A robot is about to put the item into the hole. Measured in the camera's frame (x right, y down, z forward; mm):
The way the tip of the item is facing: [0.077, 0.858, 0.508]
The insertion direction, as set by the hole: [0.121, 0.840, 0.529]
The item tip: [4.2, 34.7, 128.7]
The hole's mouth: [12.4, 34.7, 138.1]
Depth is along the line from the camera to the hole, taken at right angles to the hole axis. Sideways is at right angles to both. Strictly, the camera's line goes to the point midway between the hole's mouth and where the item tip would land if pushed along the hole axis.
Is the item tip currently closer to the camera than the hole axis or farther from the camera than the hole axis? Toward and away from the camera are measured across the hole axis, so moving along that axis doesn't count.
Closer

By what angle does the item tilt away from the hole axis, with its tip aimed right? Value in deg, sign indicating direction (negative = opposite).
-3

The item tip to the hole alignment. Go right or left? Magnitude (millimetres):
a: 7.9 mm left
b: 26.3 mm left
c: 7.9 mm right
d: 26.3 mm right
c

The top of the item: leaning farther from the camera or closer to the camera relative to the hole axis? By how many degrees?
Farther, 1°
